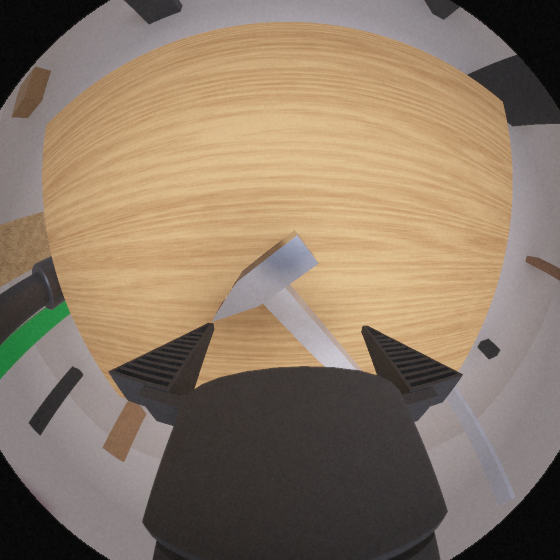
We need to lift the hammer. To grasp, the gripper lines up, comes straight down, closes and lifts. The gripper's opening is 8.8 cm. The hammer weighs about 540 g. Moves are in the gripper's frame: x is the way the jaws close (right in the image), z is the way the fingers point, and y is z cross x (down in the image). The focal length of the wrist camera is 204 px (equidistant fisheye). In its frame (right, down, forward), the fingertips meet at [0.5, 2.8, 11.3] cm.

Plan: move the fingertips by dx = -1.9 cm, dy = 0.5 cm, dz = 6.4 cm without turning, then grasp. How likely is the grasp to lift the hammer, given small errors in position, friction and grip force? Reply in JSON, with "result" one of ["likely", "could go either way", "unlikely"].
{"result": "could go either way"}

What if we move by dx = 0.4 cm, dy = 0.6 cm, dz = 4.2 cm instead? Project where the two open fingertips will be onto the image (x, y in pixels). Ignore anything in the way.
[235, 301] and [347, 303]

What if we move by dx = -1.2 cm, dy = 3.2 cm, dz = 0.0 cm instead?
[205, 362] and [334, 367]

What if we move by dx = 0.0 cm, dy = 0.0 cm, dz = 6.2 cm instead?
[235, 283] and [337, 286]

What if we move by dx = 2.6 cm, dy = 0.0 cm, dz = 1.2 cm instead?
[259, 316] and [389, 316]

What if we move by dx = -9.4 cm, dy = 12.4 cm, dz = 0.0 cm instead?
[155, 408] and [232, 424]

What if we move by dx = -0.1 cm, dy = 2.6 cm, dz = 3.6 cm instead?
[230, 326] and [339, 328]

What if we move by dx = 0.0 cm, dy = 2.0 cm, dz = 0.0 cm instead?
[218, 351] and [354, 353]

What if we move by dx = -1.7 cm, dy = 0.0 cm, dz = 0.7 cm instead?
[193, 317] and [333, 322]
